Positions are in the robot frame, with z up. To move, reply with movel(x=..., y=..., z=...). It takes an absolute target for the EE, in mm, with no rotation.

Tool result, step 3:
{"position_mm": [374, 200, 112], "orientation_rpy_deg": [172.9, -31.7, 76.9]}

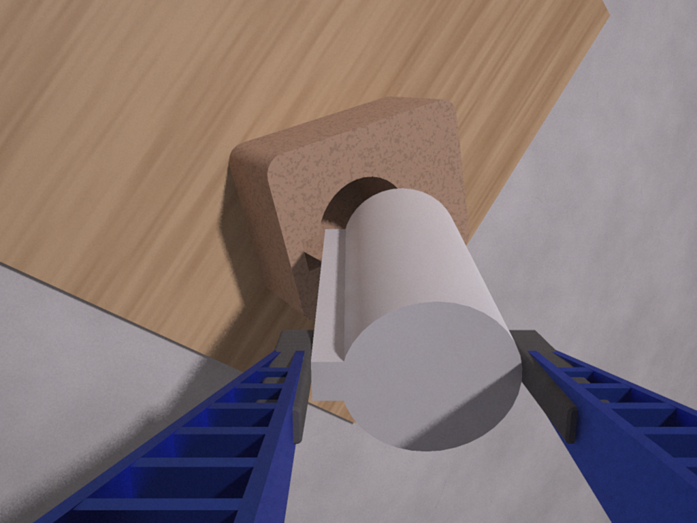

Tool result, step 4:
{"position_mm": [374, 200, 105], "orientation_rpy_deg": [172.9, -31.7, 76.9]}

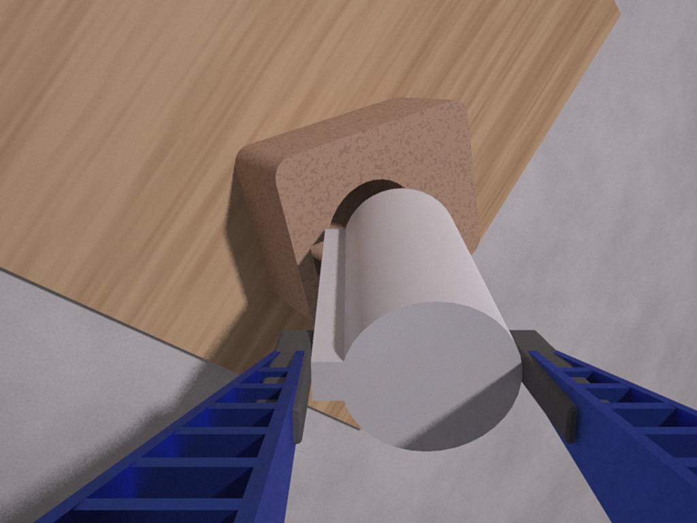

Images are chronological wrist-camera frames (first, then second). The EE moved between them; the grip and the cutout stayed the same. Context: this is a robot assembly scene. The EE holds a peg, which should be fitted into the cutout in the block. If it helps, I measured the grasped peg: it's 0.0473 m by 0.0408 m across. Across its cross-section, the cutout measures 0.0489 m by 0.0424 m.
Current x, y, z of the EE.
[374, 200, 105]
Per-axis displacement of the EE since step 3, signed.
[0, 0, -7]
